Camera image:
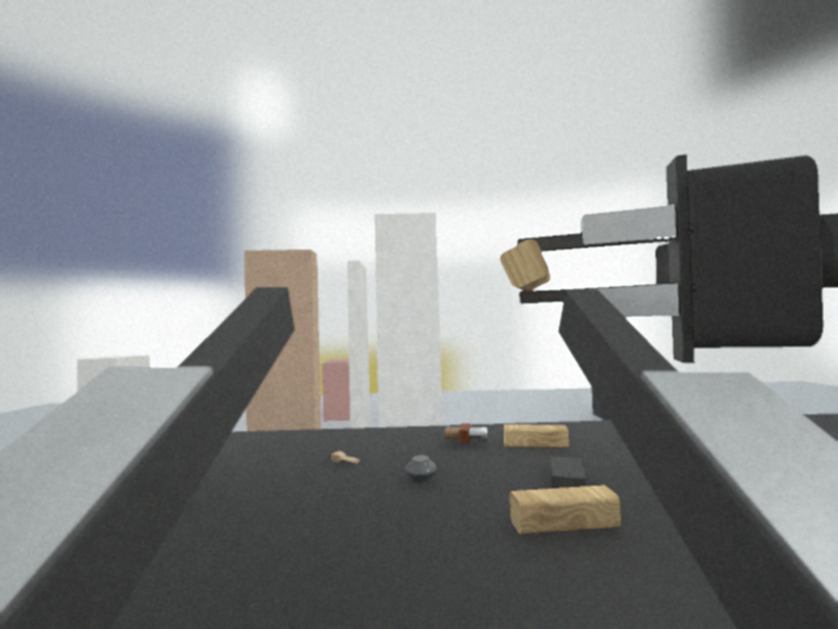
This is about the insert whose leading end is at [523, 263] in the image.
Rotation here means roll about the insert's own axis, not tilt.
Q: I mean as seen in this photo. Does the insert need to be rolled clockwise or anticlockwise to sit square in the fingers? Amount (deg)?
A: Clockwise, 23.1°
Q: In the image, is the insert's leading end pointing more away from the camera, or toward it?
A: Toward
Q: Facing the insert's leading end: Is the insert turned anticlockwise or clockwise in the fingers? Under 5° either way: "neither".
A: Anticlockwise
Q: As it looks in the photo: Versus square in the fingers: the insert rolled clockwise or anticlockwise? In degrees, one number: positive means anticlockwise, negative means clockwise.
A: 23.1
